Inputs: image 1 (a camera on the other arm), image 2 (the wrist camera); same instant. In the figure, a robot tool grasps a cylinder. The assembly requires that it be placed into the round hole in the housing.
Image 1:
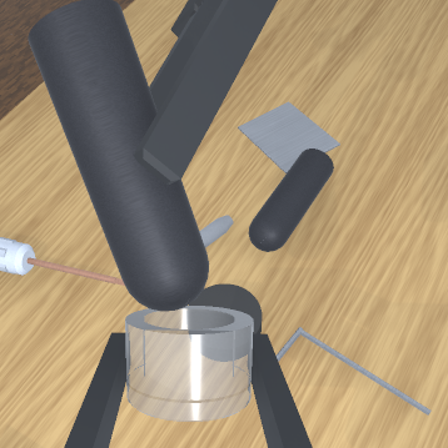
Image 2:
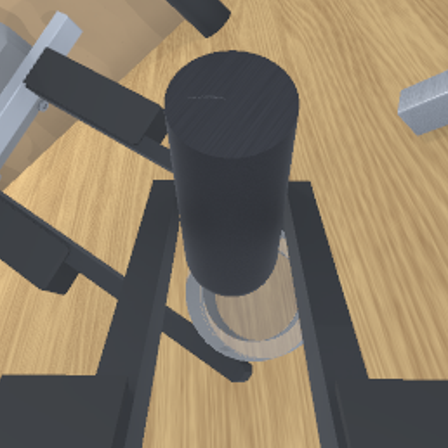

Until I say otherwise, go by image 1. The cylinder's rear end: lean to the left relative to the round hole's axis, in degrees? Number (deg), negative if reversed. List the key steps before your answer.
Leading end at (179, 307)
50 mm back along its center line: (111, 123)
If it were straight, that would be at (180, 111)
The difference has a component of 68.8 px to the left
At about 4.01 px/mm, that's 68.8 / 4.01 = 17.2 mm
Its rear end leans asin(17.2 / 50) = 20° that way, so its leading end points to the right
Answer: +20
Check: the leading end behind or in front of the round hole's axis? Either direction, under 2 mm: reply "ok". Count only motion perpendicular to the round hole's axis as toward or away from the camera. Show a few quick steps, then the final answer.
Leading end at (179, 307), round hole at (189, 318)
Gap along the axis ≈ 4.6 mm
Pushed straight in, it lands at (179, 323)
Its miss has a component of 5.7 px toward the viewer
Scale that way ≈ 0.82 px/mm
Offset = 5.7 / 0.82 = 7.0 mm
Answer: In front
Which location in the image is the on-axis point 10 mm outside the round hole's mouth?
(189, 283)
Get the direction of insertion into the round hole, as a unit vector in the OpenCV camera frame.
[0.00, 0.98, 0.21]
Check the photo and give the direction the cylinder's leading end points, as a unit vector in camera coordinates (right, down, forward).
[0.34, 0.92, 0.20]
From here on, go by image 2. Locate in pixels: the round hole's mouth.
(251, 290)
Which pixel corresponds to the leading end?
(231, 267)
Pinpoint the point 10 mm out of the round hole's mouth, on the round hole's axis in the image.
(245, 288)
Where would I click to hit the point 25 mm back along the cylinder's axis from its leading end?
(231, 225)
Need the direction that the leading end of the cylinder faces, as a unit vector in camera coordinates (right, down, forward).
[0.03, 0.56, 0.83]
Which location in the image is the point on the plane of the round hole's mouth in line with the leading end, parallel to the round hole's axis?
(234, 268)
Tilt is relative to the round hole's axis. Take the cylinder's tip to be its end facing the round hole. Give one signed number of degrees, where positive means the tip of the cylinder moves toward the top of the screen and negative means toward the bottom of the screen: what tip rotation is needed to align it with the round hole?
17
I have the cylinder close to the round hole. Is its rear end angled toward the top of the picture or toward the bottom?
Top
